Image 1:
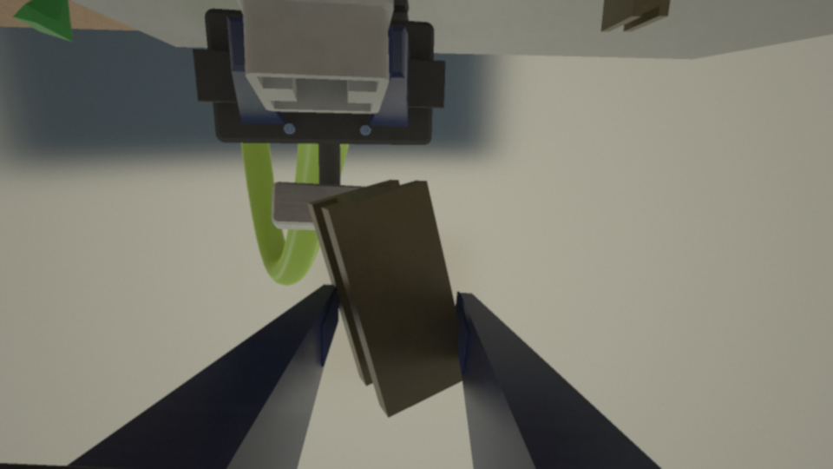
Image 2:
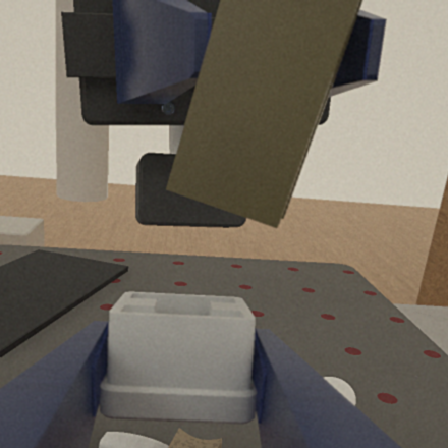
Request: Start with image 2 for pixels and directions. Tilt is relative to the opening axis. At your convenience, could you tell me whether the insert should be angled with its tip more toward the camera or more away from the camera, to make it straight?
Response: Toward

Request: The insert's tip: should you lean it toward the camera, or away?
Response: toward

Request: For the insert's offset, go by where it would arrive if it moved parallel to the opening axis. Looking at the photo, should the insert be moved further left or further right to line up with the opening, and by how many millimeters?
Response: Further left, 10.3 mm

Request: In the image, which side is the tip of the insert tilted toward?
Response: Left

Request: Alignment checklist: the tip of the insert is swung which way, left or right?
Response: left
